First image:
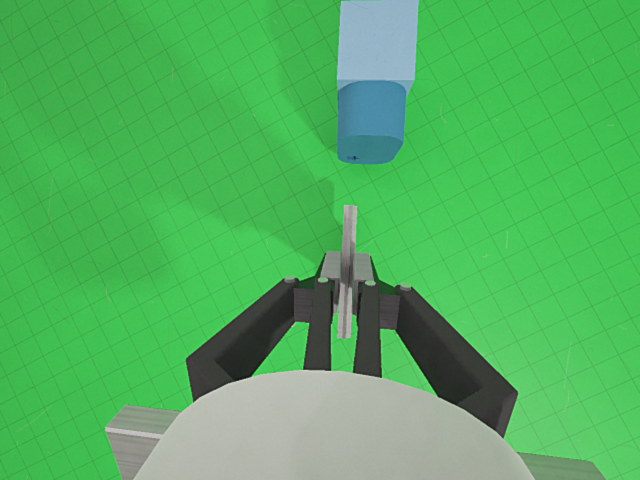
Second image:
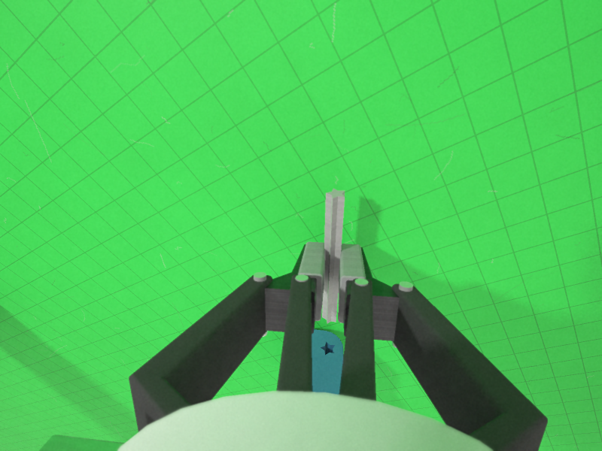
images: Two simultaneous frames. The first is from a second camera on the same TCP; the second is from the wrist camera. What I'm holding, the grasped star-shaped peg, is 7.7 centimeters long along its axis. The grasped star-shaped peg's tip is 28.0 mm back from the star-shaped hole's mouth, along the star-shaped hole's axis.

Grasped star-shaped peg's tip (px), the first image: x=350, y=205
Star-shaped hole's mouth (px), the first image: x=352, y=158
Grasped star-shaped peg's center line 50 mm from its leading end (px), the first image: x=345, y=290
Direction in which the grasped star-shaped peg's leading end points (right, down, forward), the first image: [0.05, -1.00, 0.00]
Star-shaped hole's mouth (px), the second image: x=328, y=348
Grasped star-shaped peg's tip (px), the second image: x=329, y=317
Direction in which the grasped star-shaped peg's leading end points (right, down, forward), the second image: [0.02, 0.81, 0.59]
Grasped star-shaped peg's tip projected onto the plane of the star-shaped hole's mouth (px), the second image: x=328, y=348
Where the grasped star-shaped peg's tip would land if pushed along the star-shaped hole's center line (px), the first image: x=352, y=158

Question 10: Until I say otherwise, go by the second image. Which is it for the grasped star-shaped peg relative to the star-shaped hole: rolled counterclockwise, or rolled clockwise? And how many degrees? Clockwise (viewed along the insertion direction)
Counterclockwise, 1 degree

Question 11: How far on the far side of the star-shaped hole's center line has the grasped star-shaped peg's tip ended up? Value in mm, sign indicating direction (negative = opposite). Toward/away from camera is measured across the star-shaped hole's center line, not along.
0.0

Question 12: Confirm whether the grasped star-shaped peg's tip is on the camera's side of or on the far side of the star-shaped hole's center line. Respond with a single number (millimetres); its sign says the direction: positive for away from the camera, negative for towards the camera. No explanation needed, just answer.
0.0

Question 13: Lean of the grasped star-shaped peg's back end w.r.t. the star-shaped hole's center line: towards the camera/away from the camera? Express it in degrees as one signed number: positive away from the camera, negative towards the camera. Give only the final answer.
0

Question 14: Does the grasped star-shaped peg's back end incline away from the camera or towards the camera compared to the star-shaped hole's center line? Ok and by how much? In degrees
0 degrees
